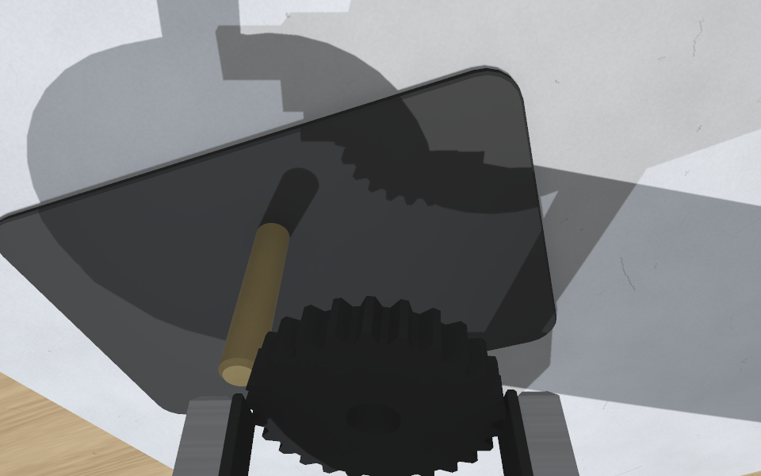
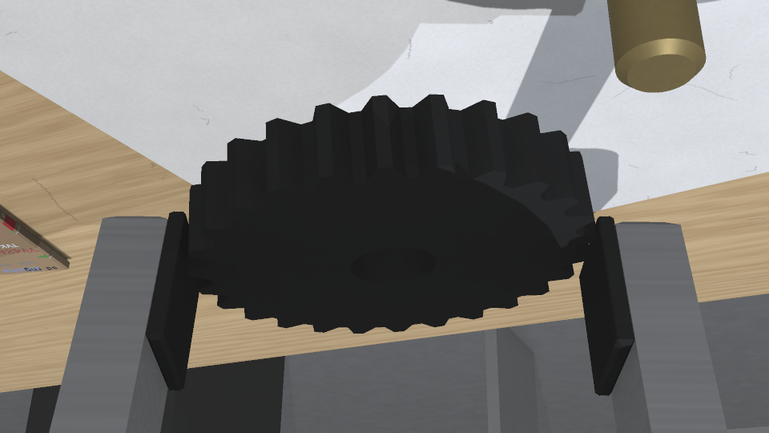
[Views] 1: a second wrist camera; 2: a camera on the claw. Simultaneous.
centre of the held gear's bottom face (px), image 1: [376, 382]
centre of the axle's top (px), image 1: [239, 376]
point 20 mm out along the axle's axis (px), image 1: [217, 469]
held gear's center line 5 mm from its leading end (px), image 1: [374, 406]
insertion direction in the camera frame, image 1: [-0.02, -0.62, 0.78]
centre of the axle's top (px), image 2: [661, 74]
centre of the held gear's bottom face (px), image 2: [388, 204]
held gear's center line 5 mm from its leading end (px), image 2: [391, 244]
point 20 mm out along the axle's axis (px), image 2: [686, 246]
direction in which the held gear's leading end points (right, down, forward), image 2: [-0.08, -0.90, 0.44]
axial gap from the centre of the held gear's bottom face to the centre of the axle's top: 10.1 mm
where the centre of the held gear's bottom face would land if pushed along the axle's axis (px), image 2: [389, 127]
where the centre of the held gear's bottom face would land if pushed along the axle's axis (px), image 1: [376, 338]
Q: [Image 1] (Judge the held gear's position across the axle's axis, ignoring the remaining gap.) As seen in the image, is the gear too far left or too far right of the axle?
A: Too far right
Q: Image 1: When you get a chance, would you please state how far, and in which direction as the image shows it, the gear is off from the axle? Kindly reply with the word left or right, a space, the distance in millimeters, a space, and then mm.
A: right 26.6 mm
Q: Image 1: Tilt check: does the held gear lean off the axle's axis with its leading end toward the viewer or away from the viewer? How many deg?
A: 1° toward
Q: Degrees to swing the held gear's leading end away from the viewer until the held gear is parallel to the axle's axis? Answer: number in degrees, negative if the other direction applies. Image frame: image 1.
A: +1
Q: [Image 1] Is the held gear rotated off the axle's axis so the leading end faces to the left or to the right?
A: right
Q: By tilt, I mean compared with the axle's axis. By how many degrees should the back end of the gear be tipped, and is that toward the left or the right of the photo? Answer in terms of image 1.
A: 5°, toward the right.
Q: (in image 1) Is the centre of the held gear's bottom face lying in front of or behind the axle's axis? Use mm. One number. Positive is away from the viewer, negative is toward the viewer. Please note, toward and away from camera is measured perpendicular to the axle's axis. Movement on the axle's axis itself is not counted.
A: -16.1
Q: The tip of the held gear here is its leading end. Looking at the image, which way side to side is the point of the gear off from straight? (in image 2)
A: Left
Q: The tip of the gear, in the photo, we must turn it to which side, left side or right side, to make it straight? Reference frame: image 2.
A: right
